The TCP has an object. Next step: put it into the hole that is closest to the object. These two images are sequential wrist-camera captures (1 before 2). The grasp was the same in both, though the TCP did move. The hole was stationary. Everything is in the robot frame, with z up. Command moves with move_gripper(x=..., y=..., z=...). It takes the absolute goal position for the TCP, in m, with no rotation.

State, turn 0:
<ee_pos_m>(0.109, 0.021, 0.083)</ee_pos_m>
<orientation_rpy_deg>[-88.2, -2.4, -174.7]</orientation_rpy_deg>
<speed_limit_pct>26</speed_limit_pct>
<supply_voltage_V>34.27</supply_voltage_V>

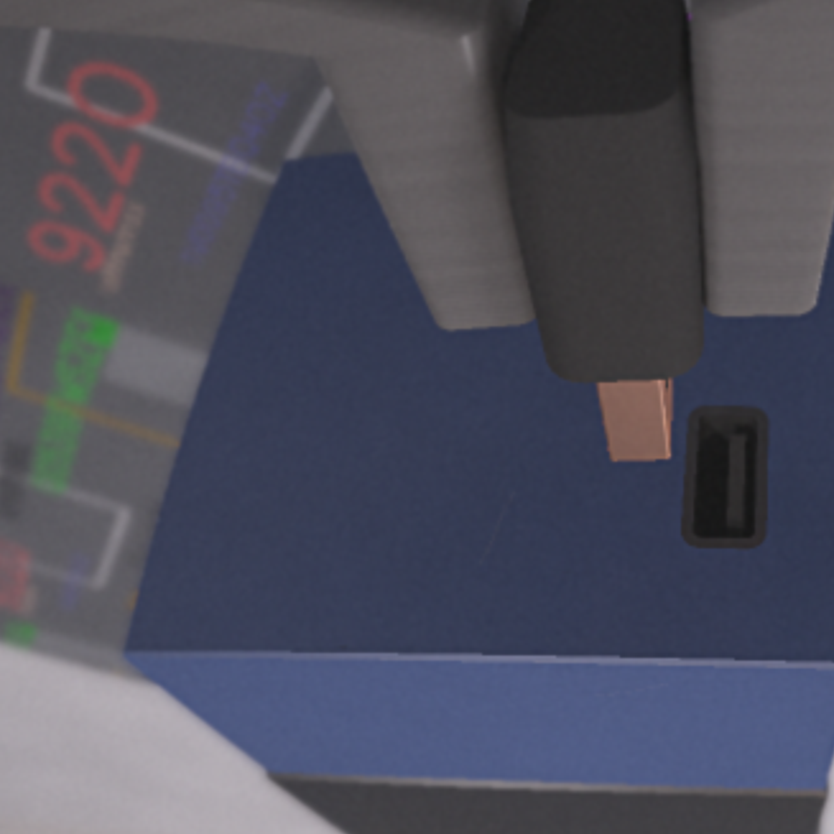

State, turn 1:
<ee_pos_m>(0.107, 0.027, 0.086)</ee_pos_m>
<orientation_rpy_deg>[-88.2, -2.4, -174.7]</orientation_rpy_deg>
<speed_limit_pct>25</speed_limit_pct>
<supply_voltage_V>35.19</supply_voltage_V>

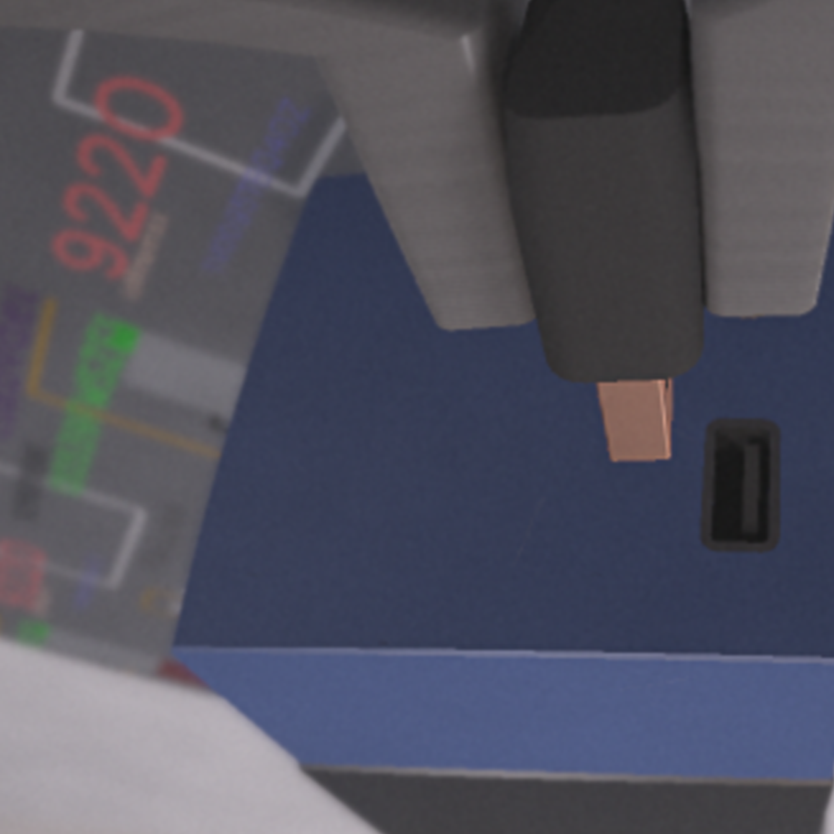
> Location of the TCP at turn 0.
(0.109, 0.021, 0.083)
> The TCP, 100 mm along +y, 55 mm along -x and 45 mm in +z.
move_gripper(x=0.052, y=0.127, z=0.131)
